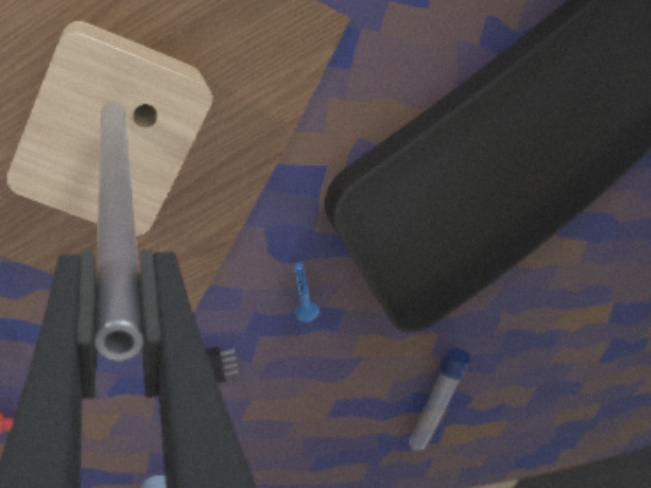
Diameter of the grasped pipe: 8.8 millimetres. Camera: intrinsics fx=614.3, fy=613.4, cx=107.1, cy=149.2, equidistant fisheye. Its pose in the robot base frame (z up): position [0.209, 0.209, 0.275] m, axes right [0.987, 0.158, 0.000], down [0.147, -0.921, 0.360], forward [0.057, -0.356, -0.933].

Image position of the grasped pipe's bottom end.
(112, 112)
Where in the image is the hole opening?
(145, 116)
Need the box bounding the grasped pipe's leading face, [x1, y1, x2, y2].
[100, 100, 124, 123]
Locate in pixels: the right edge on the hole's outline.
(157, 114)
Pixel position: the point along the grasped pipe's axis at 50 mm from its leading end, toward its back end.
(114, 164)
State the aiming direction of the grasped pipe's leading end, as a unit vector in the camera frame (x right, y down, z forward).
[0.00, -0.36, 0.93]
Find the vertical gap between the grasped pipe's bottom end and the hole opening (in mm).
7.5 mm
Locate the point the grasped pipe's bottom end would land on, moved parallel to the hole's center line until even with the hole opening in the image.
(112, 106)
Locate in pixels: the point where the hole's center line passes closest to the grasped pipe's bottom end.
(146, 122)
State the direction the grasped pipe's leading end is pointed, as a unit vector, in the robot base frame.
[0.00, 0.00, -1.00]
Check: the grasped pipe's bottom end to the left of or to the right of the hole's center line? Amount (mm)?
Left, 11.8 mm
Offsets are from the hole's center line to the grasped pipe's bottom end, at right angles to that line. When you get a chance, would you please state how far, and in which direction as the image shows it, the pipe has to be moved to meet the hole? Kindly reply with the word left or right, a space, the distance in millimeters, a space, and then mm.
right 11.8 mm
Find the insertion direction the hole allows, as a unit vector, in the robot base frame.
[0.00, 0.00, -1.00]
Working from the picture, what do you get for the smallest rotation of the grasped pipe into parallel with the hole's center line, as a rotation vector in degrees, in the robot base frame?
[0, 0, 0]
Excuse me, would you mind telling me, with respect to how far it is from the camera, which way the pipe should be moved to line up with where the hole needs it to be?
Farther from the camera
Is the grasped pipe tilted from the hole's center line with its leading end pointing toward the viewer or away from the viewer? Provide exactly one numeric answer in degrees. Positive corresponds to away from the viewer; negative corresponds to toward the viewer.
0.0
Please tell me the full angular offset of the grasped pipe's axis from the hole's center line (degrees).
0.0 degrees
